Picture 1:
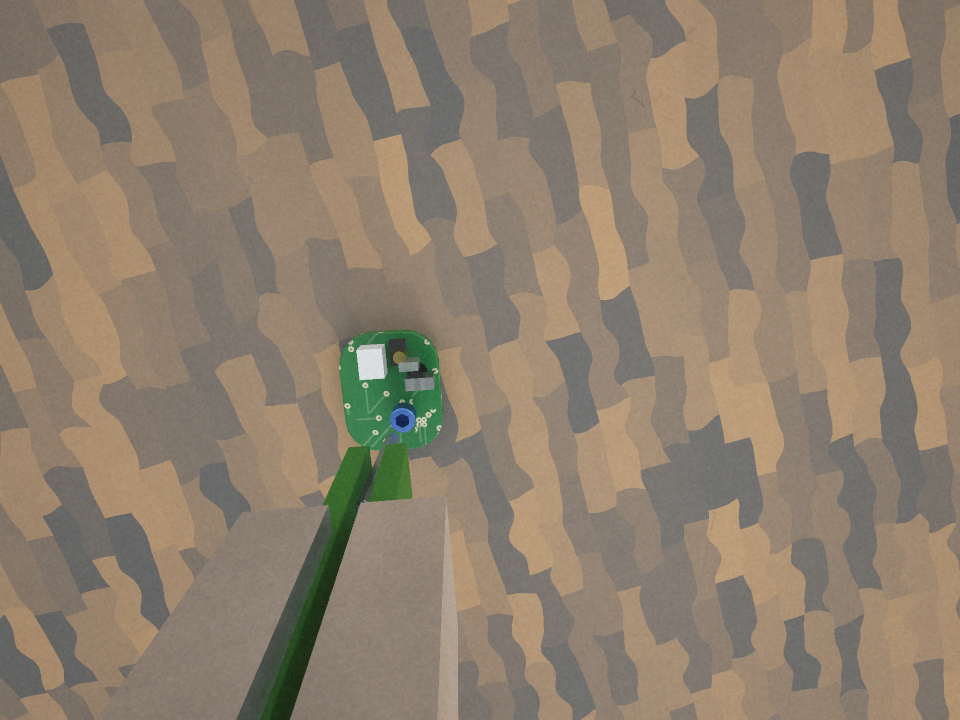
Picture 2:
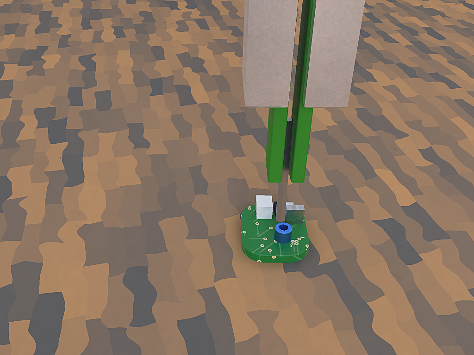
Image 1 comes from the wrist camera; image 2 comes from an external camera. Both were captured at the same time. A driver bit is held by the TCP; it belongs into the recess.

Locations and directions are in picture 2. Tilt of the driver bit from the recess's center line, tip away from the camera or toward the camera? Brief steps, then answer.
If it were straight, the driver bit would be seen about 52° from end-on
It's seen about 55° from end-on
Its back end leans 55 - 52 = 3° away from the camera, so its tip points toward the camera
Answer: Toward

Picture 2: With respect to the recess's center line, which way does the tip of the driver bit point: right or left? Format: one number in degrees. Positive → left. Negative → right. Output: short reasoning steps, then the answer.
Tip at (280, 220)
30 mm back along its center line: (284, 161)
If it were straight, that would be at (285, 163)
The difference has a component of 0.7 px left
At about 2.41 px/mm, that's 0.7 / 2.41 = 0.3 mm
Its back end leans asin(0.3 / 30) = 1° that way, so its tip points right
Answer: -1

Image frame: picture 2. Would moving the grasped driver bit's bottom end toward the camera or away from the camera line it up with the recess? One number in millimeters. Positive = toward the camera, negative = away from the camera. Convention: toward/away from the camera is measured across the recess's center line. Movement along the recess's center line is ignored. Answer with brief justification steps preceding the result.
Picture 2: tip at (280, 220), recess at (283, 227)
Picture 1: tip at (393, 439), recess at (402, 420)
Let g be the gap along the axis, d the offset away from picture 2's camera, and s the offset to the right in picture 2
s ≈ -1.9 mm
In picture 2 it looks 3.1 mm out along the axis: 0.78 g + 0.63 d = 3.1
In picture 1 it looks 5.9 mm out along the axis: 0.34 g - 0.92 d - 0.21 s = 5.9
Solving: g = 6.8 mm, d = -3.5 mm
Answer: -3.5

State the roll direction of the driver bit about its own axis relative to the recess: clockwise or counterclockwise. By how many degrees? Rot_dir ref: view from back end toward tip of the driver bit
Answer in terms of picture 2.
0 degrees
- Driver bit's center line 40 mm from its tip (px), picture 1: (371, 492)
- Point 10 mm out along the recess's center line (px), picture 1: (398, 432)
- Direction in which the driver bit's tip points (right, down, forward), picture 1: [-0.03, -0.17, 0.99]
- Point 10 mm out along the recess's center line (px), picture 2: (285, 210)
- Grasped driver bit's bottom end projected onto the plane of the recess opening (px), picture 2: (279, 231)
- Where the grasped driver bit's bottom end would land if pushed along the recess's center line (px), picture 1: (395, 431)

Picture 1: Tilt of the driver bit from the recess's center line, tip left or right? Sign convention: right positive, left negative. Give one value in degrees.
1

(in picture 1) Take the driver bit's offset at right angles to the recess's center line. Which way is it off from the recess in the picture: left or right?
Left

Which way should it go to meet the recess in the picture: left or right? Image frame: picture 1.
Right

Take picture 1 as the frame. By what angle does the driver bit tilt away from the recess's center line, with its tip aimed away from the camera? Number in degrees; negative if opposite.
3

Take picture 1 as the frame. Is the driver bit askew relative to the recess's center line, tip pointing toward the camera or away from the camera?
Away
